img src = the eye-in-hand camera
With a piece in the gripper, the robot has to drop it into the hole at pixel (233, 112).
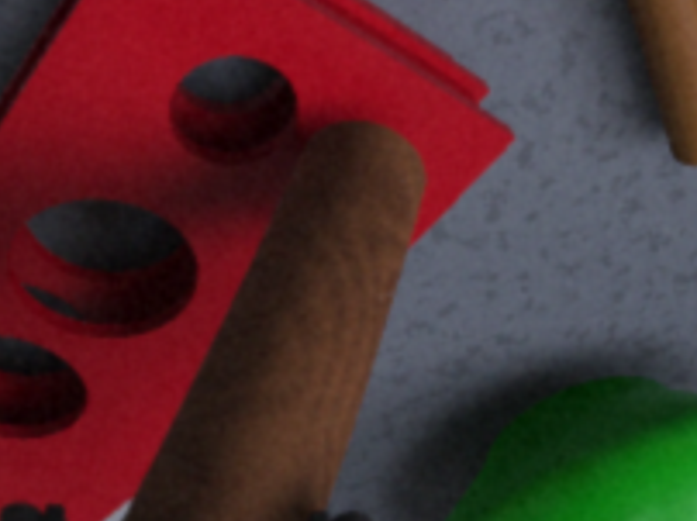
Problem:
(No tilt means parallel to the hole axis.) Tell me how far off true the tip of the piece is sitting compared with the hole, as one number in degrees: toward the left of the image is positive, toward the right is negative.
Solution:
-22°
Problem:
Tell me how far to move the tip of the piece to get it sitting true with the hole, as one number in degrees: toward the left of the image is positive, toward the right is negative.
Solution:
22°
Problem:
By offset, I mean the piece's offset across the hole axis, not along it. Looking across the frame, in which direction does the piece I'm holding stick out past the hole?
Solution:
To the right.
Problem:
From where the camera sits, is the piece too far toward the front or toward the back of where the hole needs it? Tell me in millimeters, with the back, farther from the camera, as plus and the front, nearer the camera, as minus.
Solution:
+12 mm
